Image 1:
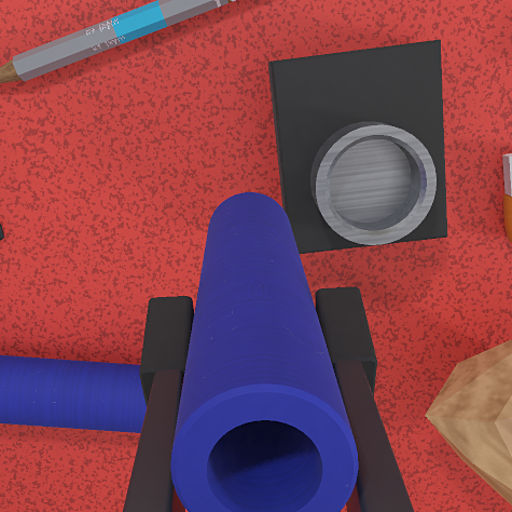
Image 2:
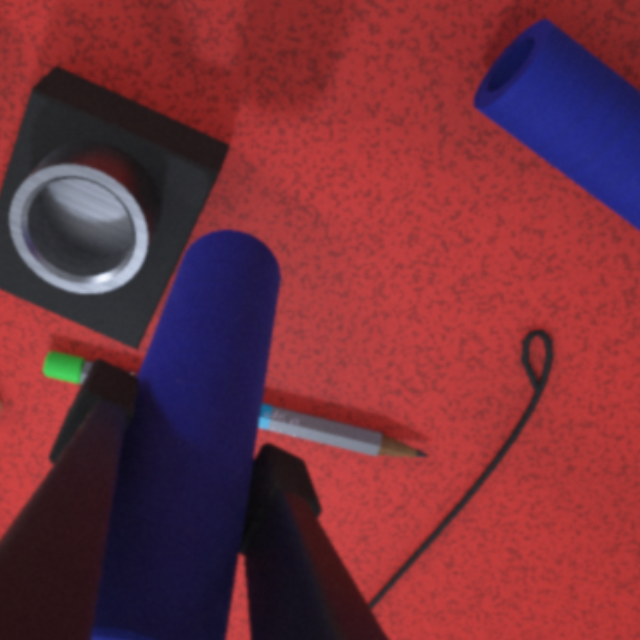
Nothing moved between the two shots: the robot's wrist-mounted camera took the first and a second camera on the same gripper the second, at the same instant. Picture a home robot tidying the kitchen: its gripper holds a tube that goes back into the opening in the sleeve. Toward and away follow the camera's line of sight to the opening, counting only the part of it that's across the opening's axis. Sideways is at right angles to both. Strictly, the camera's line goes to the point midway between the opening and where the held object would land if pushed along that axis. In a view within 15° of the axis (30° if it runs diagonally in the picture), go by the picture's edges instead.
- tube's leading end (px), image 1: (249, 233)
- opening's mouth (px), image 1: (375, 186)
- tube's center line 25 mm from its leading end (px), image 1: (250, 256)
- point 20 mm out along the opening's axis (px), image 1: (388, 197)
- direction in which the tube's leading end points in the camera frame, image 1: [0.01, -0.32, 0.95]
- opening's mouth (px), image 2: (77, 231)
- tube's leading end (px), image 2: (230, 276)
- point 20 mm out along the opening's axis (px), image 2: (55, 266)
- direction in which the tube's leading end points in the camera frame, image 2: [0.16, -0.47, 0.87]
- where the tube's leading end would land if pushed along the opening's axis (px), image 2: (232, 267)
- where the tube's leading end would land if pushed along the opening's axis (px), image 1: (249, 230)
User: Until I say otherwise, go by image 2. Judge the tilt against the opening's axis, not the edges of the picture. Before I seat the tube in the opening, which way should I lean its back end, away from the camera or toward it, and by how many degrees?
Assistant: Away from the camera, by 2 degrees.
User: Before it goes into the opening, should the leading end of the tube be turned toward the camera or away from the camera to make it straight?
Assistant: toward
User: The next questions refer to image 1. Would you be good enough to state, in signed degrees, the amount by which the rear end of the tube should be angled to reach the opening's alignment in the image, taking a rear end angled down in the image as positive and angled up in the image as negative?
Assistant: -2°
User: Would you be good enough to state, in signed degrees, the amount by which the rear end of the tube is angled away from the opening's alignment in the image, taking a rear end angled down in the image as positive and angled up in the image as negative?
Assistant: +2°
